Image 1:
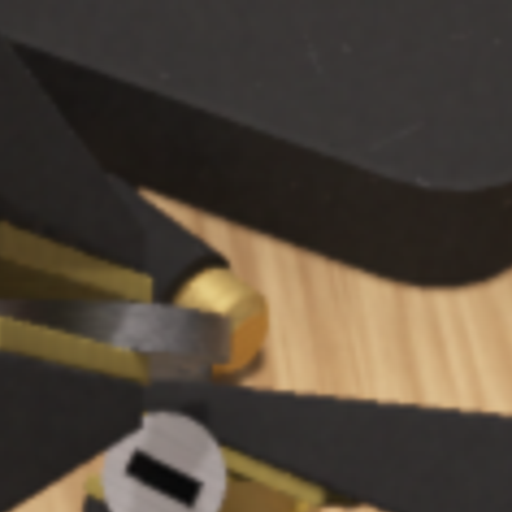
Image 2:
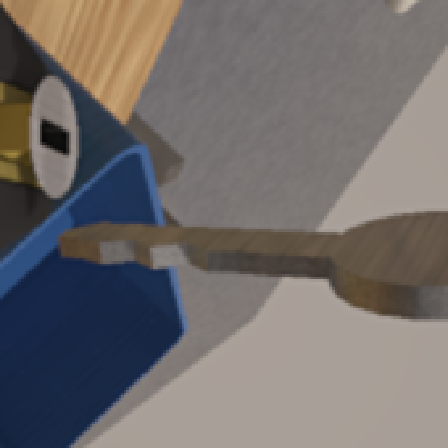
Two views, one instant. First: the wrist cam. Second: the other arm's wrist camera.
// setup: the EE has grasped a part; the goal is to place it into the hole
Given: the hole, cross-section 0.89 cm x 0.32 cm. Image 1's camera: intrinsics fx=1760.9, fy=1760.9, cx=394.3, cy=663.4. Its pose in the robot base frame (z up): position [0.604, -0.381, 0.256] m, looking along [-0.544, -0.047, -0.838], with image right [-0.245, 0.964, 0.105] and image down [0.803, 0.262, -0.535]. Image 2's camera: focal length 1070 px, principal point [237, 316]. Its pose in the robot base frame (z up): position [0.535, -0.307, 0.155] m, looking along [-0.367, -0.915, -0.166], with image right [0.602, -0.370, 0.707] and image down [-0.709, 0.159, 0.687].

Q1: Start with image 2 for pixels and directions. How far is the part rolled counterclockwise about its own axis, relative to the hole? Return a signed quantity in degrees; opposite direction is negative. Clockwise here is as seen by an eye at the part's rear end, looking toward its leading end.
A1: 25
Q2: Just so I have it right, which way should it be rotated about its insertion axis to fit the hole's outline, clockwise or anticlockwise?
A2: Clockwise
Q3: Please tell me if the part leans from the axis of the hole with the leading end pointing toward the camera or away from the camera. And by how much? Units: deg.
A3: away, 7°
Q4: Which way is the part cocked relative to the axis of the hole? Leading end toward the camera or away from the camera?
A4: away
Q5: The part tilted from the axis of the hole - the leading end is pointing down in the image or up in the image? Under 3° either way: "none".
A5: none
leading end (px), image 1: [197, 369]
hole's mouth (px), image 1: [163, 478]
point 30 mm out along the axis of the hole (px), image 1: [52, 472]
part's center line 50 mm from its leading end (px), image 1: [71, 330]
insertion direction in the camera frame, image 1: [0.22, -0.08, 0.97]
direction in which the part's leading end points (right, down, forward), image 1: [0.09, -0.11, 0.99]
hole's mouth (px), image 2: [54, 137]
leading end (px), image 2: [64, 242]
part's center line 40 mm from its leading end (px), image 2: [394, 258]
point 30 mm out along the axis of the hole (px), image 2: [304, 135]
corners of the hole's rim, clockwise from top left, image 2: [40, 116], [69, 131], [68, 157], [38, 144]
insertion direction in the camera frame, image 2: [-0.97, -0.03, 0.23]
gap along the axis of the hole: 1.2 mm
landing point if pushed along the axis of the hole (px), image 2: [54, 242]
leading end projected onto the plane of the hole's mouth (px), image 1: [201, 369]
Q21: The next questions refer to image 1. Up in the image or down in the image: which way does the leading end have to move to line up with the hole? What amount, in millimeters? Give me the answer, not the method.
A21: down, 12.2 mm
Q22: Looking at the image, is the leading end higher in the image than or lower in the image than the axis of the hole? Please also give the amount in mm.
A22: higher, 12.2 mm
